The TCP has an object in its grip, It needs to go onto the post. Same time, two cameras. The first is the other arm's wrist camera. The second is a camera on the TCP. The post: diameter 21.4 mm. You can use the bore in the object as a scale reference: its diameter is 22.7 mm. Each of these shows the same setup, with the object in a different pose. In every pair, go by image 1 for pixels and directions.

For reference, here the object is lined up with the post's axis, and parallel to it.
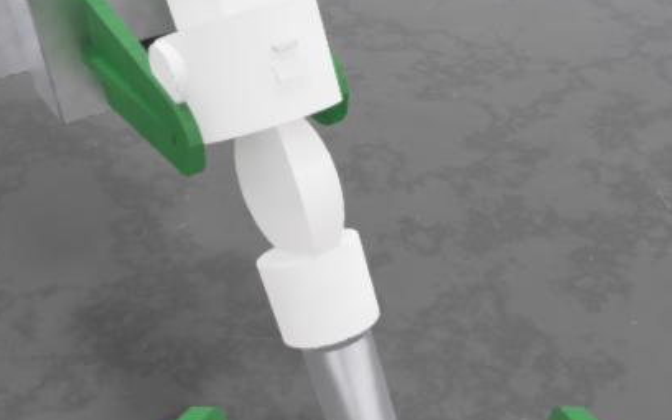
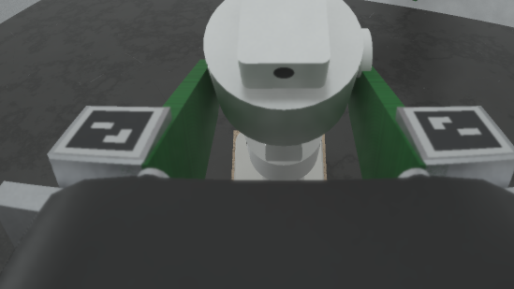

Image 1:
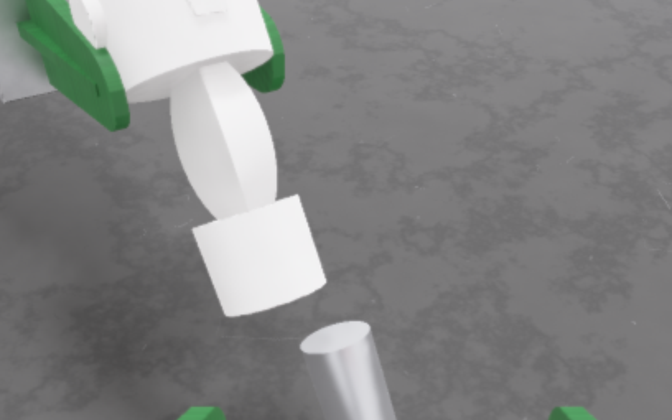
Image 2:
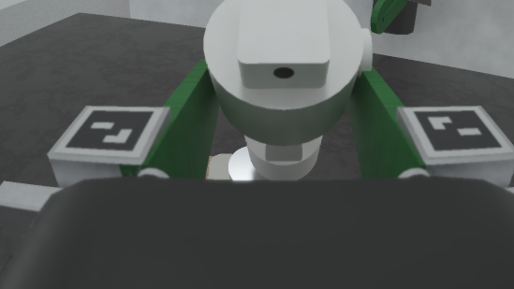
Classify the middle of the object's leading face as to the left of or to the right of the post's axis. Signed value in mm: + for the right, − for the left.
-12.6
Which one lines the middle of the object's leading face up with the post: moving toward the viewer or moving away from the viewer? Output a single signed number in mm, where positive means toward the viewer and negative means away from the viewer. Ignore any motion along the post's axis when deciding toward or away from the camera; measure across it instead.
-5.4
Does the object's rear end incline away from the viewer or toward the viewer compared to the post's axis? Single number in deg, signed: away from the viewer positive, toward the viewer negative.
9

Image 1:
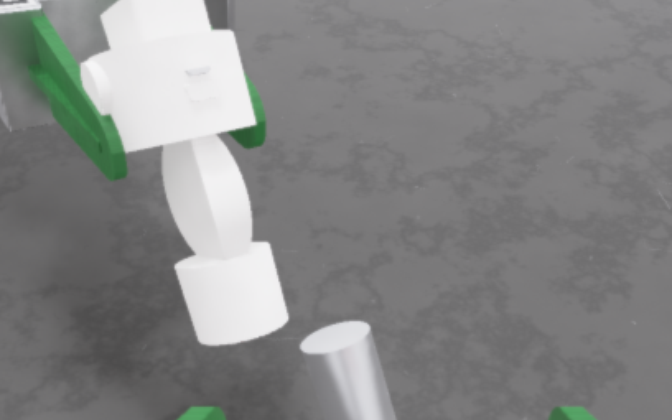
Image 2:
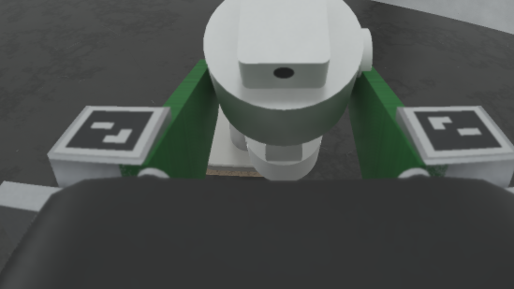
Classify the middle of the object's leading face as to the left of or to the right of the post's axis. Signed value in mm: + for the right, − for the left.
-25.6
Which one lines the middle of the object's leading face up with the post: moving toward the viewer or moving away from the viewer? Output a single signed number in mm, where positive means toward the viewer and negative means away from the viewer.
23.3
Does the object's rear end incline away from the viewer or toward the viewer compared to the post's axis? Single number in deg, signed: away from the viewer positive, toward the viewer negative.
3
